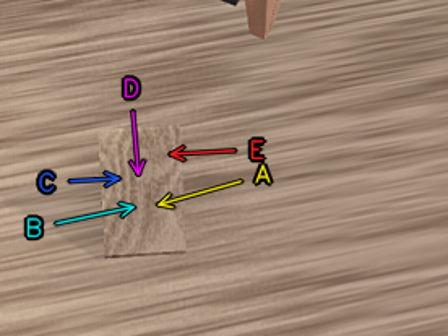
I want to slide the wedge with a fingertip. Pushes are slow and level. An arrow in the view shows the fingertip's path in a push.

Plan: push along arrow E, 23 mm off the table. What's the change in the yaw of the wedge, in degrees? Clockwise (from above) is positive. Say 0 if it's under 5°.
-12
